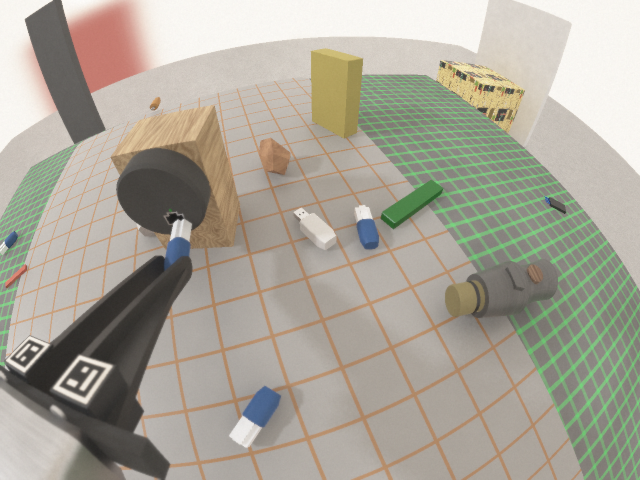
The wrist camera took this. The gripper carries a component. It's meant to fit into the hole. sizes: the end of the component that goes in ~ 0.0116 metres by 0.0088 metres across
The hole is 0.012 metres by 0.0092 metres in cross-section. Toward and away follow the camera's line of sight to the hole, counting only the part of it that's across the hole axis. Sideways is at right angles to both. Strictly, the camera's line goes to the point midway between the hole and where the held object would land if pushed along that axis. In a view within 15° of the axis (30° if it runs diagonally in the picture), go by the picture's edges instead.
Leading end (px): (182, 225)
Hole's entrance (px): (175, 219)
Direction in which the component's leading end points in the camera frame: [-0.17, -0.78, 0.60]
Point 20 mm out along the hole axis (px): (167, 245)
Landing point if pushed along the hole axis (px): (182, 223)
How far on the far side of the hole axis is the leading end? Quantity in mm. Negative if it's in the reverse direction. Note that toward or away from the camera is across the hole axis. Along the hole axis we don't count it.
1.8
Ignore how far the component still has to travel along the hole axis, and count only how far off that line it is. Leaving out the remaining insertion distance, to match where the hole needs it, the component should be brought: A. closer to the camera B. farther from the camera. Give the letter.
A
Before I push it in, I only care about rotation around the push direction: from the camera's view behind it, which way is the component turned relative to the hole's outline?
Counterclockwise
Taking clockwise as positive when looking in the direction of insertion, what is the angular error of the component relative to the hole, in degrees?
-30°
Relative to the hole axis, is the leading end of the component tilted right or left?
Left
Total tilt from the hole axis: 6°
